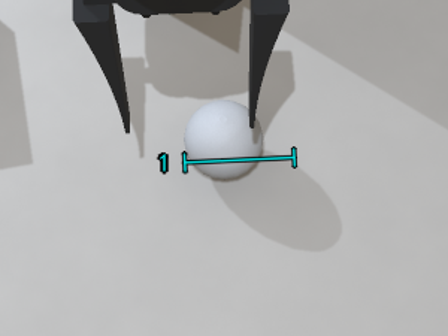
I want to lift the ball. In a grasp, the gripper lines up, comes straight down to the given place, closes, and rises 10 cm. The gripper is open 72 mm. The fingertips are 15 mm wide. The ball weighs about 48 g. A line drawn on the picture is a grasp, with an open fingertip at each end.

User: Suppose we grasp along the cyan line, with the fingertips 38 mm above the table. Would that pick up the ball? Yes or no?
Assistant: No
